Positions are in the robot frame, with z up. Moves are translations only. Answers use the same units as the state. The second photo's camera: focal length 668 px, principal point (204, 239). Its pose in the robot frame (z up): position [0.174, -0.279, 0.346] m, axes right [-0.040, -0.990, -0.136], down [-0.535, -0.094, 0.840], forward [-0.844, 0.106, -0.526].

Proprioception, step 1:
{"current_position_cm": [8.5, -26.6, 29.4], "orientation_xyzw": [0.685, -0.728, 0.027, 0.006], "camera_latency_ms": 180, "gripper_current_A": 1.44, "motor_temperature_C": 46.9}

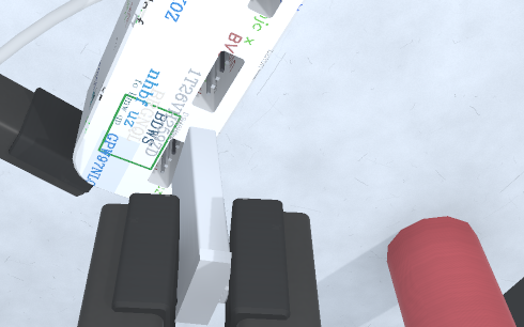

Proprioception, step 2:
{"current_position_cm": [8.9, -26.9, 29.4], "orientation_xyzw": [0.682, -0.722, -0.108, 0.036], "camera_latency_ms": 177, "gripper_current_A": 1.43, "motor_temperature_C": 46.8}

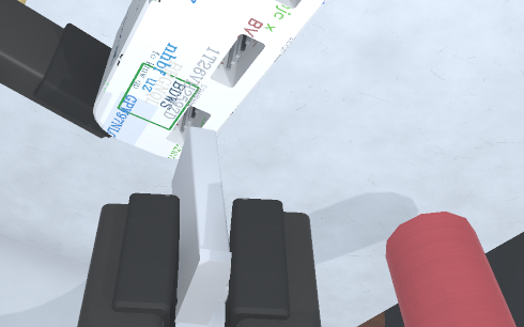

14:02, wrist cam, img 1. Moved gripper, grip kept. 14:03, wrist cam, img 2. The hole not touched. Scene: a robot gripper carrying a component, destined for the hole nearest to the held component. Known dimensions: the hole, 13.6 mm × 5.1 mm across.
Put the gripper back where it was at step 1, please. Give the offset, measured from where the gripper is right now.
[-0.4, 0.3, 0.0]
